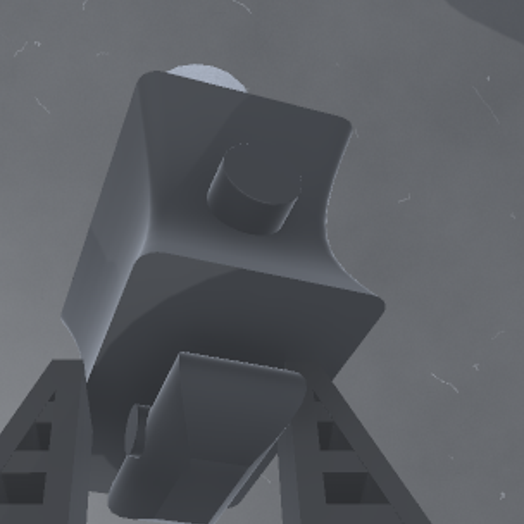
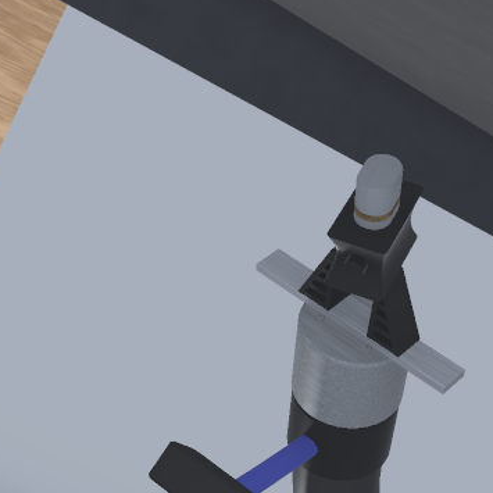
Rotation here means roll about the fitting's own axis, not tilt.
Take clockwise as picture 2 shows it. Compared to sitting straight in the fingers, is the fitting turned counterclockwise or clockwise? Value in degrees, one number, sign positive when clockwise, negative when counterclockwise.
-18
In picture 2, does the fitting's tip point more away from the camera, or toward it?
toward
